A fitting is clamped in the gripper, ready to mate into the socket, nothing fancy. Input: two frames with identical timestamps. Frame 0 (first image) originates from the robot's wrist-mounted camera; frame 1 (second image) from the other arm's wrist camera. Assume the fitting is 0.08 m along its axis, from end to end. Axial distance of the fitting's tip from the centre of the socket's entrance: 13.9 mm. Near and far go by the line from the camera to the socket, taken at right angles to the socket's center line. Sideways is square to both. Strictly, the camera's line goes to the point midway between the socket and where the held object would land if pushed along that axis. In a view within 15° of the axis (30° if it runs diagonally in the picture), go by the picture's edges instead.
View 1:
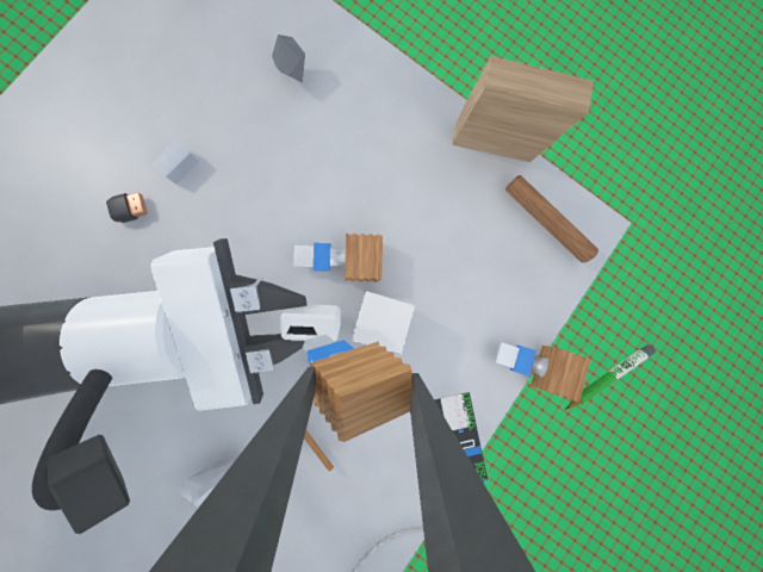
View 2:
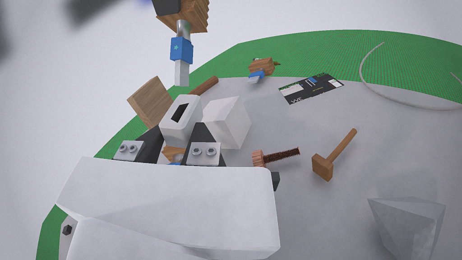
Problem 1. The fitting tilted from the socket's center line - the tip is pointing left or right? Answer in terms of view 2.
Left
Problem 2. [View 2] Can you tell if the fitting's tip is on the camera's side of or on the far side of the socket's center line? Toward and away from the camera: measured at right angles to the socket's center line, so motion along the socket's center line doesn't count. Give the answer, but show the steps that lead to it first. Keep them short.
View 2: tip at (181, 86), socket at (179, 111)
View 1: tip at (315, 339), socket at (301, 330)
Let g be the gap along the axis, d the offset away from view 2's camera, and s the offset to the right in view 2
s ≈ 5.8 mm
In view 2 it looks 17.5 mm out along the axis: 0.82 g + 0.58 d - 0.02 s = 17.5
In view 1 it looks 1.9 mm out along the axis: 0.47 g - 0.71 d + 0.52 s = 1.9
Solving: g = 13.9 mm, d = 10.8 mm
Answer: Far side
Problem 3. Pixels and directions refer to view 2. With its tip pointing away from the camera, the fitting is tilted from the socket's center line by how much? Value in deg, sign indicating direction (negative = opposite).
-29
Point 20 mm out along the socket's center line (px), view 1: (295, 343)
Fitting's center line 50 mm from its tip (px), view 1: (350, 375)
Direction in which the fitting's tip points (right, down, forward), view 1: [-0.52, -0.26, 0.81]
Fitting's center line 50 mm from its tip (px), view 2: (184, 21)
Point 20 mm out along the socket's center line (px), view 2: (173, 87)
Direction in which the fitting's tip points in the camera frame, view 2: [-0.03, 0.97, 0.23]
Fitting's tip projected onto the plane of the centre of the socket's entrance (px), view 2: (185, 102)
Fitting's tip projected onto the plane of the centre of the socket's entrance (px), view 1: (319, 330)
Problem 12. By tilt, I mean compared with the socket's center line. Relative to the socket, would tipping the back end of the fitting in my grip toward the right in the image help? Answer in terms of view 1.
No
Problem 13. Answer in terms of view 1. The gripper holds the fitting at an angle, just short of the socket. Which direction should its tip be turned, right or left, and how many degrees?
Right, 28 degrees
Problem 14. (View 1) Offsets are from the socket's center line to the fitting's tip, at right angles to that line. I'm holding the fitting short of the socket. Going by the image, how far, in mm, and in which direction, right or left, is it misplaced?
11.3 mm, right
